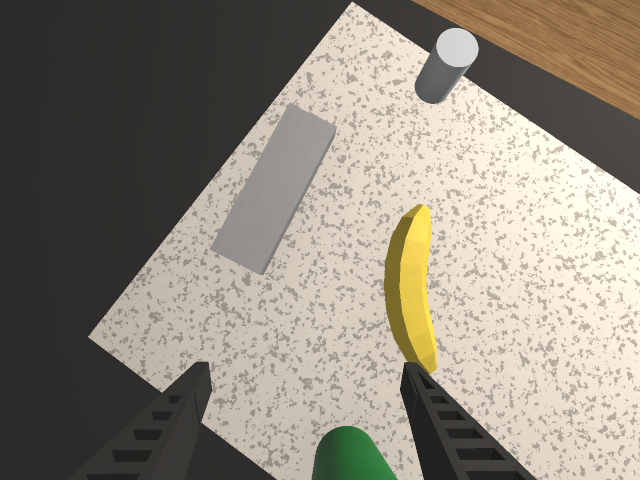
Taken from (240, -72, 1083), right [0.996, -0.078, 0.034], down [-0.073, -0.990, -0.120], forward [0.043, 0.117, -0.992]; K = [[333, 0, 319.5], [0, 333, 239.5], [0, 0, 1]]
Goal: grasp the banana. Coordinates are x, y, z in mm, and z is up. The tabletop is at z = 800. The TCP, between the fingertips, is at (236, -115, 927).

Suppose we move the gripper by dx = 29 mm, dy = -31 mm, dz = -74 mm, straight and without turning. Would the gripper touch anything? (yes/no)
no

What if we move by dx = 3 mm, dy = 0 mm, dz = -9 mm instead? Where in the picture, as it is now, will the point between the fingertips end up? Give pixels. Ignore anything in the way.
(313, 370)

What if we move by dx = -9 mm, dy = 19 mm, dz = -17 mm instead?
(286, 329)

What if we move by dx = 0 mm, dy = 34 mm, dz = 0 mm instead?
(301, 299)

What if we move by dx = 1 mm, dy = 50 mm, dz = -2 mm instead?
(300, 264)
